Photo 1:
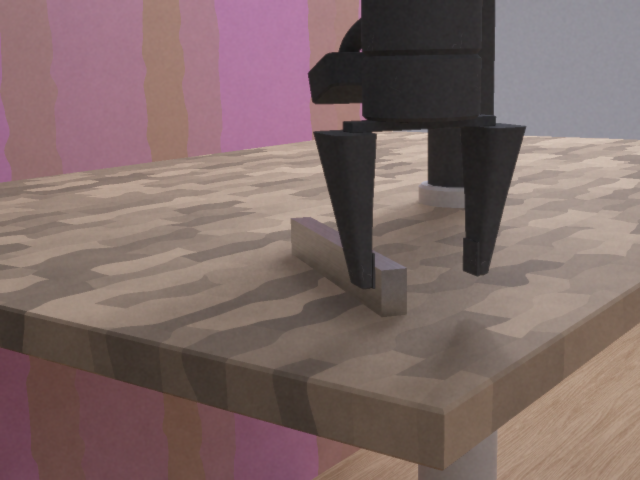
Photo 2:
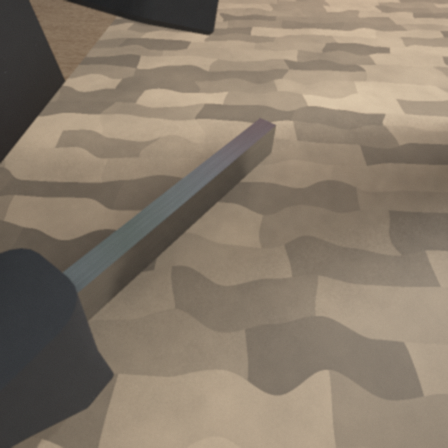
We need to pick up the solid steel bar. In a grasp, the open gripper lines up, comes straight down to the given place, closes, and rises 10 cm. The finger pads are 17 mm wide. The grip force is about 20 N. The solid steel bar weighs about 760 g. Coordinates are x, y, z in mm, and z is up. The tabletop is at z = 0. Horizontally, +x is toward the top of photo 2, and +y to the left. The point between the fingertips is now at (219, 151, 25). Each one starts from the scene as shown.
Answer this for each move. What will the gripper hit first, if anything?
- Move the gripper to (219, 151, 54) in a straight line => Nothing
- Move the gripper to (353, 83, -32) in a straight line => The table
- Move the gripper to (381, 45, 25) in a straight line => Nothing
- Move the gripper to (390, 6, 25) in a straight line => Nothing
